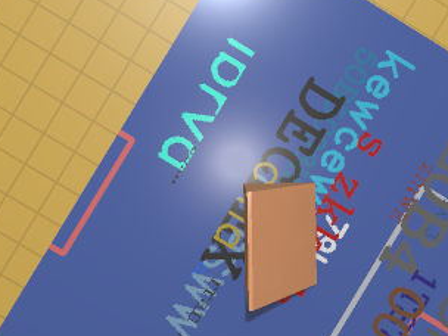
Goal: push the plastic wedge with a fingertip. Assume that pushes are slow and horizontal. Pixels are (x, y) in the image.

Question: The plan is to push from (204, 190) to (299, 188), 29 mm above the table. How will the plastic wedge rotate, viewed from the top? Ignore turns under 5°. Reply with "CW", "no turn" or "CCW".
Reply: CW
